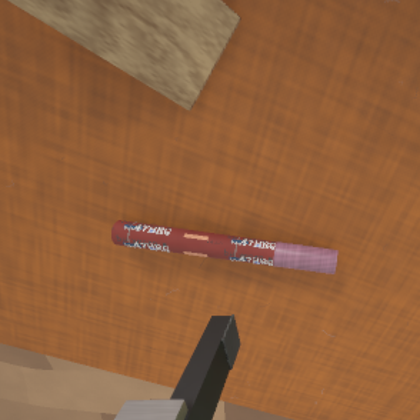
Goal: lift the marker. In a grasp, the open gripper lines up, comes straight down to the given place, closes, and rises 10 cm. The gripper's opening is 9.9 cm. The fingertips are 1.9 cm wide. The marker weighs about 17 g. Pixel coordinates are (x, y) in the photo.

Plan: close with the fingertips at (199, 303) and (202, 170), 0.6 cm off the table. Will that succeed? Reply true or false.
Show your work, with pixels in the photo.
Way in: clear.
The fingers overlap it by 1.0 cm from their tips.
Width at the pads: 1.6 cm
Once gripped, the pads press on it head-on.
Weight: about 17 g
Center of mass: (230, 247), 1.9 cm horizontally from the middle of where it's gripped
The pads can hold that.
Answer: true
